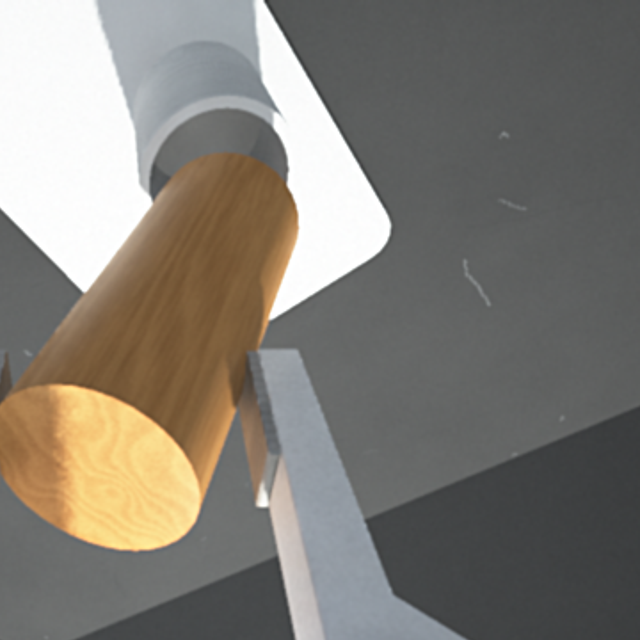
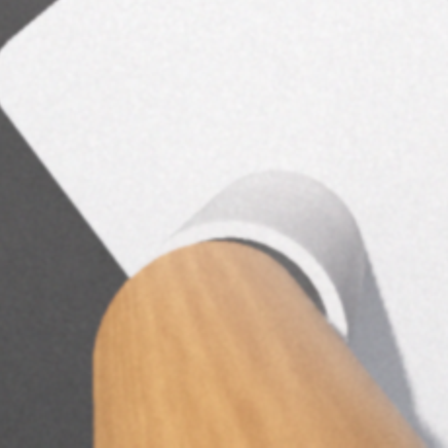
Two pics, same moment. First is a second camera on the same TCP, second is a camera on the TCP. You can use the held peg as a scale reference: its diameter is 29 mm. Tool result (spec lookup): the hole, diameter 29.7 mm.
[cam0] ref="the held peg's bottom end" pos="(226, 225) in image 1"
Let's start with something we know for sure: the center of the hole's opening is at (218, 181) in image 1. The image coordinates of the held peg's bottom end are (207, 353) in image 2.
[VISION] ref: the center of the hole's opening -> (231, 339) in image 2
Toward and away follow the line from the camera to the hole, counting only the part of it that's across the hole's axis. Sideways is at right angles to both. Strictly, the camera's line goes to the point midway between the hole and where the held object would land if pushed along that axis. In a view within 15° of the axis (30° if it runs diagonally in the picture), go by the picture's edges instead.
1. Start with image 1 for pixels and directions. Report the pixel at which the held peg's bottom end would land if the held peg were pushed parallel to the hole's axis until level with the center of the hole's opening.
(217, 196)
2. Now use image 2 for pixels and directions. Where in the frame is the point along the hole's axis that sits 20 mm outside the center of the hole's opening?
(196, 399)
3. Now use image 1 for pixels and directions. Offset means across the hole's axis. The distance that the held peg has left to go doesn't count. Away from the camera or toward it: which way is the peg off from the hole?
away
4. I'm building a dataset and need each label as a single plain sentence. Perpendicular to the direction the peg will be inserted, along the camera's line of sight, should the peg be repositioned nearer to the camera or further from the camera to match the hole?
It should be repositioned nearer to the camera.
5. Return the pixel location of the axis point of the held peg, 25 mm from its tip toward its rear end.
(191, 288)
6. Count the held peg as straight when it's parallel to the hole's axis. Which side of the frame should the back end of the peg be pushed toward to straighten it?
Right
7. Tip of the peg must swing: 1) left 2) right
1
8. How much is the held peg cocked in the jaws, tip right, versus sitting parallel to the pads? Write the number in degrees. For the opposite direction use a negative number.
20
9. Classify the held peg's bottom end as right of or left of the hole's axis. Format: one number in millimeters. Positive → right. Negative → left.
-1.0
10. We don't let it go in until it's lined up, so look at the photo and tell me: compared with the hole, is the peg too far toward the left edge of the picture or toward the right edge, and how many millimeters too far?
Toward the left edge, 1.0 mm
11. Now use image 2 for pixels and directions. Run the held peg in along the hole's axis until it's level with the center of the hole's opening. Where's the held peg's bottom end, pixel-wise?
(230, 316)
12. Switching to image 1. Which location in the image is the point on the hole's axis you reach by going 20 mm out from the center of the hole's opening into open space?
(231, 224)
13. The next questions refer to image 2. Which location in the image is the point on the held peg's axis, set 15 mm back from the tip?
(224, 401)
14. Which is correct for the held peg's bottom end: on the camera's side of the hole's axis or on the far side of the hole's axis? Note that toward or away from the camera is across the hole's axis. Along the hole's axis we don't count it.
camera's side
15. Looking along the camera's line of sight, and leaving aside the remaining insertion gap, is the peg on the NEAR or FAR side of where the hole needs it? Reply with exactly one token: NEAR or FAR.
NEAR
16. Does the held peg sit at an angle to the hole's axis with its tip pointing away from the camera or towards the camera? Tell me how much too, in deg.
away, 12°
